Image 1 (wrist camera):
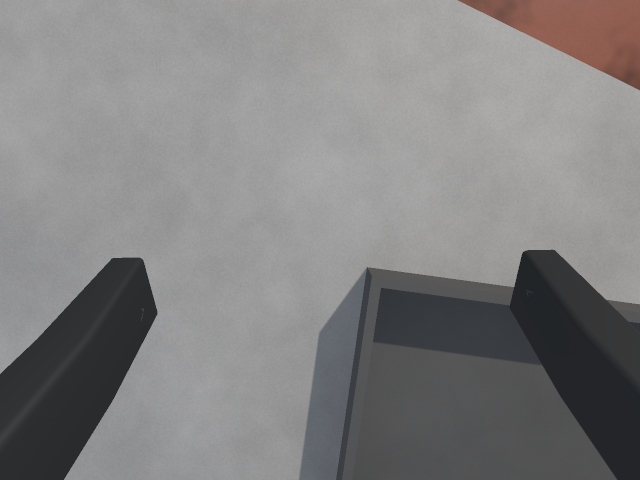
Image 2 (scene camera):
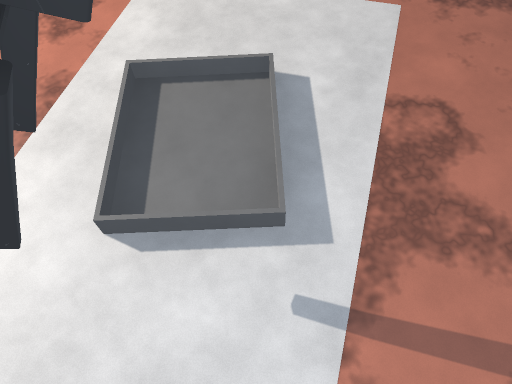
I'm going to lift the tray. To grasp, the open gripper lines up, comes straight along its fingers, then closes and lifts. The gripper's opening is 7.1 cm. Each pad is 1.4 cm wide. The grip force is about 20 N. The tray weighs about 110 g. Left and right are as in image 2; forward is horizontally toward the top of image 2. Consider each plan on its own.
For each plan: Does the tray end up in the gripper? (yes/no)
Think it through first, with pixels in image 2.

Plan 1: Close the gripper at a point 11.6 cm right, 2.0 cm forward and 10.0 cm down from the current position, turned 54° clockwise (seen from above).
Open fingertips: (205, 259) and (270, 198)
Their height above the table: 0.3 cm
Way in: a finger hits the tray at (284, 196).
Answer: no

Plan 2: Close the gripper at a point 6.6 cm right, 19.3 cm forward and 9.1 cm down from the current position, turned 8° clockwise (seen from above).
Open fingertips: (192, 43) and (190, 92)
Their height above the table: 1.2 cm
Way in: clear.
The fingers overlap it by 1.4 cm from their tips.
Width at the pads: 0.3 cm
Once gripped, the pads press on it head-on.
Weight: about 110 g
Center of mass: (197, 138)
The pads can hold that.
Answer: yes

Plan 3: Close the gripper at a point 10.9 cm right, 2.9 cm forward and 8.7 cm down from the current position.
Open fingertips: (222, 171) and (236, 251)
Their height above the table: 1.7 cm
Way in: clear.
The fingers overlap it by 1.0 cm from their tips.
Width at the pads: 0.5 cm
Once gripped, the pads press on it head-on.
Weight: about 110 g
Center of mass: (197, 138)
The pads can hold that.
Answer: yes

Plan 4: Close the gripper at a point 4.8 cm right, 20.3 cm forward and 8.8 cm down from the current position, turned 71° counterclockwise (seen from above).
Open fingertips: (139, 55) and (208, 60)
Their height above the table: 1.6 cm
Way in: a finger hits the tray at (213, 56).
Answer: no

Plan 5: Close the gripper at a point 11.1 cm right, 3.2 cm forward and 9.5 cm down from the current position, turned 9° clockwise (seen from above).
Open fingertips: (232, 173) and (232, 253)
Their height above the table: 0.8 cm
Way in: clear.
The fingers overlap it by 1.9 cm from their tips.
Width at the pads: 0.3 cm
Once gripped, the pads press on it head-on.
Weight: about 110 g
Center of mass: (197, 138)
The pads can hold that.
Answer: yes
